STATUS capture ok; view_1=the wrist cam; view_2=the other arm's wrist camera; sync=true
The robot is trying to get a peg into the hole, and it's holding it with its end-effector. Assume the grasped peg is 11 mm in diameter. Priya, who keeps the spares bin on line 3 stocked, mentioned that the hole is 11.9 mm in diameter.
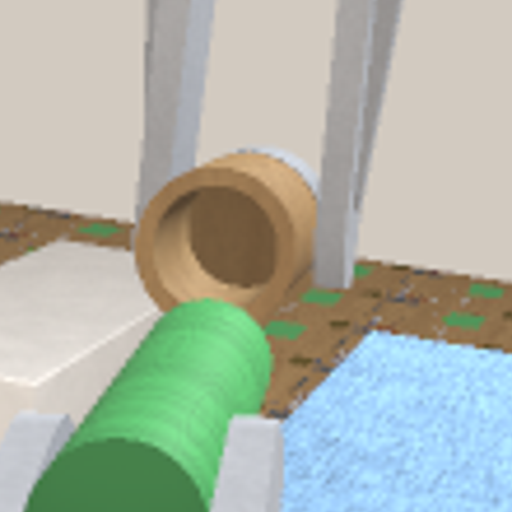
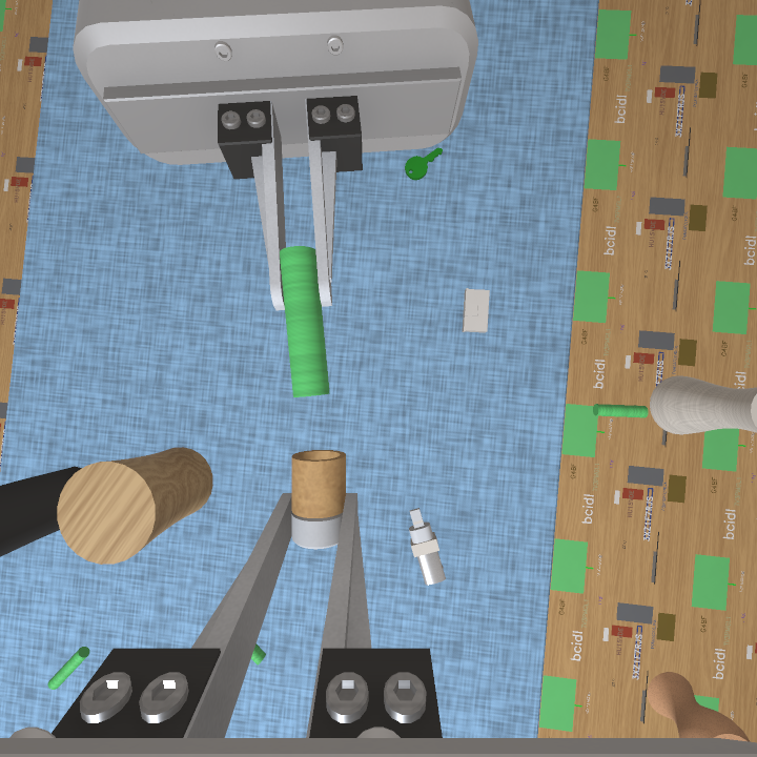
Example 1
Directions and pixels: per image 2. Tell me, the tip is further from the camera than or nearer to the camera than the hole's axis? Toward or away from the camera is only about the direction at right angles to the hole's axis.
further
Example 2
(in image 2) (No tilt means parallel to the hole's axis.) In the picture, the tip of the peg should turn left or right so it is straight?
left
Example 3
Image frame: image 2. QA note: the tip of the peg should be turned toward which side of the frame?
Left
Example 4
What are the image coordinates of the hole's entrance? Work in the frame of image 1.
[215, 249]
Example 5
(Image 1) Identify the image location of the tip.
[206, 365]
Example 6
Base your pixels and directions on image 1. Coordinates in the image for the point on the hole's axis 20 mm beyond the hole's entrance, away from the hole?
[164, 284]
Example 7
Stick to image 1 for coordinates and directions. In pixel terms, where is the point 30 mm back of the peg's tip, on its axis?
[150, 467]
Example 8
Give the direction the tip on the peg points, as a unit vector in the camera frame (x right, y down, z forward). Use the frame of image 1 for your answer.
[0.00, 0.04, 1.00]
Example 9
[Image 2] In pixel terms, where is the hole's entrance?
[319, 455]
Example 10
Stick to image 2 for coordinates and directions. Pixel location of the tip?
[311, 395]
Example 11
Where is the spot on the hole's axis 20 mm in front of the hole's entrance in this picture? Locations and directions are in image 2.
[319, 385]
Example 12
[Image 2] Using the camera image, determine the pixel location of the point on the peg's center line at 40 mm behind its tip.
[299, 263]
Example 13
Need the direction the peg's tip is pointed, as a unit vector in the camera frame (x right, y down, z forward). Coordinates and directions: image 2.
[0.09, 1.00, 0.01]
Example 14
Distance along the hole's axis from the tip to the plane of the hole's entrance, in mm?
16.7 mm
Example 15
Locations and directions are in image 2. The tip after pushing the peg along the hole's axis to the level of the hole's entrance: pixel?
[311, 450]
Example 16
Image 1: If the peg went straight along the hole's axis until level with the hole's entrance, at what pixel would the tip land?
[244, 327]
